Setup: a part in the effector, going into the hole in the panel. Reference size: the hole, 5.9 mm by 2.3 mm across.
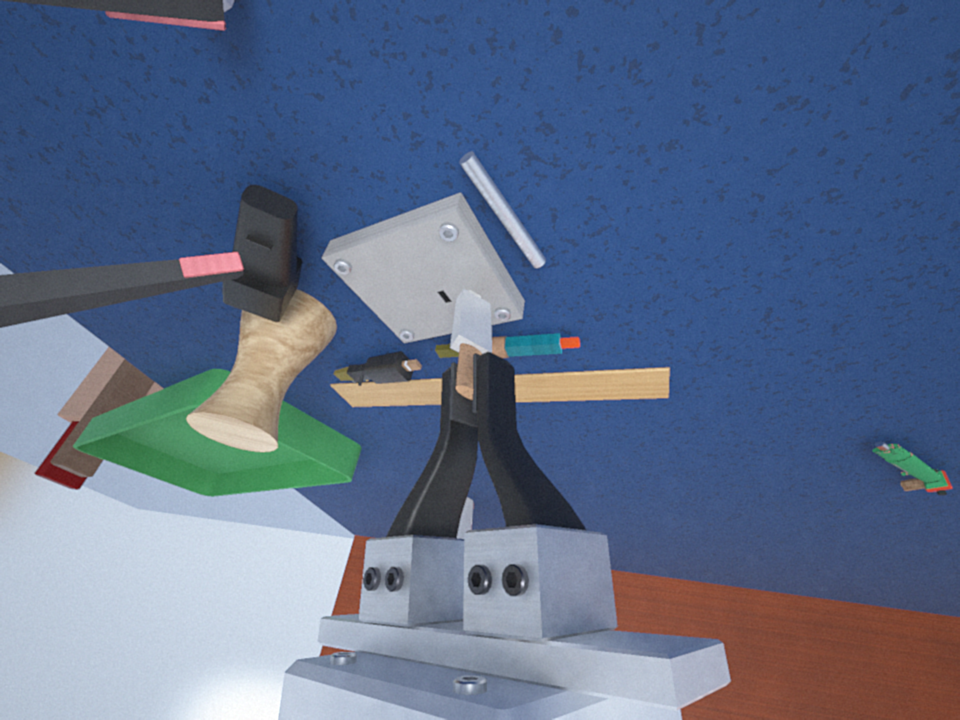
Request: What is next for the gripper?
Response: Swing the part's back end 2.6° left and 25.6° away from the camera, pivoting on its tip. Twist it 33.0° clockwise, as seen from its back end. Move the part 10.0 mm left and 6.2 mm away from the camera. Then guide it straight in.
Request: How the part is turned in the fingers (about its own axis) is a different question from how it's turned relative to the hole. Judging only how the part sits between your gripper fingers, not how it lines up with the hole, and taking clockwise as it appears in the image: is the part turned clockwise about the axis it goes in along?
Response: No
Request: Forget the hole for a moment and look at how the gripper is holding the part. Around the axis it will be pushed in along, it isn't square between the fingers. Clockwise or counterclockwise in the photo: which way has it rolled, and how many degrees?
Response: counterclockwise, 20.4 degrees
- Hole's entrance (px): (444, 296)
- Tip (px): (473, 293)
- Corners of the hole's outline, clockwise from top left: (437, 292), (443, 290), (451, 301), (445, 302)
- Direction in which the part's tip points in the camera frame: [0.01, -0.52, 0.86]
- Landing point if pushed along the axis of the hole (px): (474, 292)
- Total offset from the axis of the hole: 11.8 mm
